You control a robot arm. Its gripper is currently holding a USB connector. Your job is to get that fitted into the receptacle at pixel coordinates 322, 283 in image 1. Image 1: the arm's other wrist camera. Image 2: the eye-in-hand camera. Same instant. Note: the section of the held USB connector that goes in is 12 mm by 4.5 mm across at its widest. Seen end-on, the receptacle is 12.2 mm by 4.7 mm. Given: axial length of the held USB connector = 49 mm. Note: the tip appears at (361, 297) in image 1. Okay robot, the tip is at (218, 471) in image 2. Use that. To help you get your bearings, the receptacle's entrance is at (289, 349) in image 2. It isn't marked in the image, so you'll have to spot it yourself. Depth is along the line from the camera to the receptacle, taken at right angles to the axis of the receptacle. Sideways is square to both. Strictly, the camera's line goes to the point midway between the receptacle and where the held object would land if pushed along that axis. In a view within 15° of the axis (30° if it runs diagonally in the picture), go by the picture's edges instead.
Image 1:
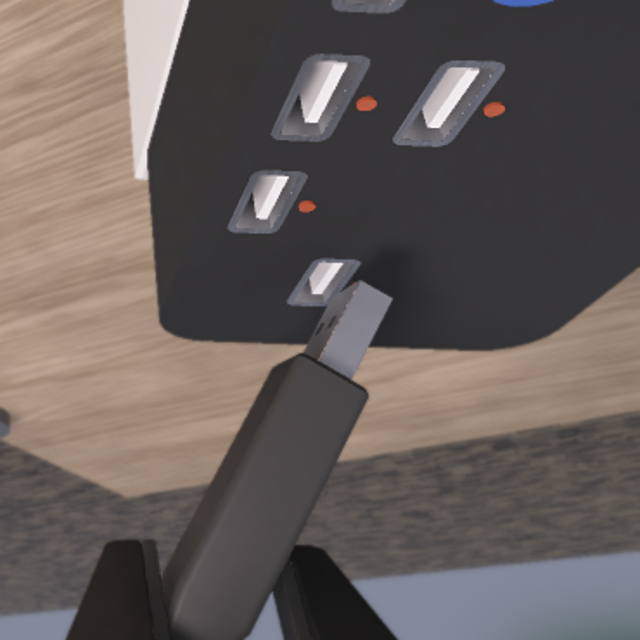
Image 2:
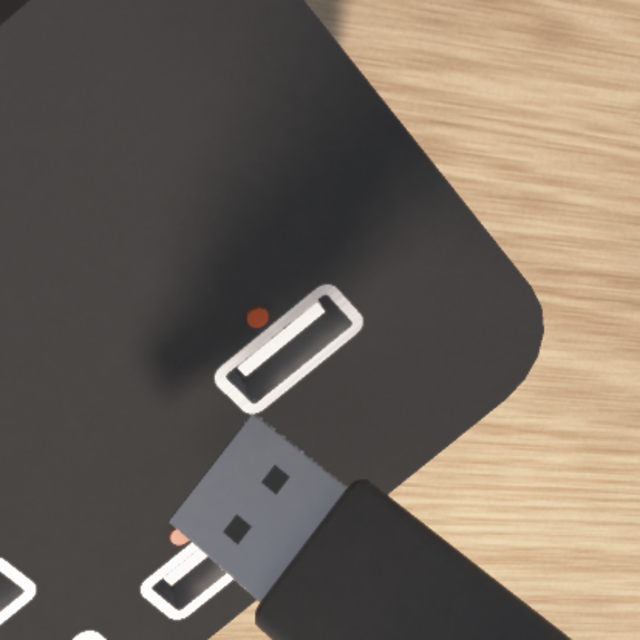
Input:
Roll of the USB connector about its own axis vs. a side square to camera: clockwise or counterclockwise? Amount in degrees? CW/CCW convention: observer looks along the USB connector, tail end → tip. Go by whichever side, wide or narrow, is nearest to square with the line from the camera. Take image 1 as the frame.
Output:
Clockwise, 10.8°

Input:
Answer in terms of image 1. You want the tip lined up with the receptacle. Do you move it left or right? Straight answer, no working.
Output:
Left

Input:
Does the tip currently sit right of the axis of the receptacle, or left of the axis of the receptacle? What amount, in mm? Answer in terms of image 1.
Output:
Right, 4.6 mm
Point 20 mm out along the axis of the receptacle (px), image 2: (359, 476)

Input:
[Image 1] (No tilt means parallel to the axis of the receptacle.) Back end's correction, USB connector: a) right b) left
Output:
a

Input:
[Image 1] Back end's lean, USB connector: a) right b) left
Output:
b

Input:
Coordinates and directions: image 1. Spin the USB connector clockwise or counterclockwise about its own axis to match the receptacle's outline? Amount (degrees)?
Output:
0.0°
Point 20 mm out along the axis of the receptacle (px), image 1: (348, 418)

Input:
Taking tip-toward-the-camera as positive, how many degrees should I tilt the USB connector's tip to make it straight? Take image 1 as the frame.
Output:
-3.2 degrees
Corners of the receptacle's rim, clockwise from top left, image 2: (223, 376), (325, 292), (354, 323), (253, 405)
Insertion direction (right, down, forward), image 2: [-0.27, -0.41, 0.87]
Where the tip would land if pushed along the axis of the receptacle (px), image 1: (350, 245)
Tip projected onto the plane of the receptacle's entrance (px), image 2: (198, 422)

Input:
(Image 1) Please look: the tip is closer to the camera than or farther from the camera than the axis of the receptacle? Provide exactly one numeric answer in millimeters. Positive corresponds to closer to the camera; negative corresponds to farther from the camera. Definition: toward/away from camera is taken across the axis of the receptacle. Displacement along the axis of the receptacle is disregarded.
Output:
9.9

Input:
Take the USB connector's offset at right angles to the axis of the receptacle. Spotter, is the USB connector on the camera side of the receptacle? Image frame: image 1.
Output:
Yes
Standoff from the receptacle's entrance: 7.8 mm
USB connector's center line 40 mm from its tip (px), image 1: (213, 581)

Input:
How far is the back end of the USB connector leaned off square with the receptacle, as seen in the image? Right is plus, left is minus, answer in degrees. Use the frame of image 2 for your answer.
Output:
23.9°

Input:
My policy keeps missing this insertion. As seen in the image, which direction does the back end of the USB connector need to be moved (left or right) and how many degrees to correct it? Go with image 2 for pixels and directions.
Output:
Left, 23.9 degrees
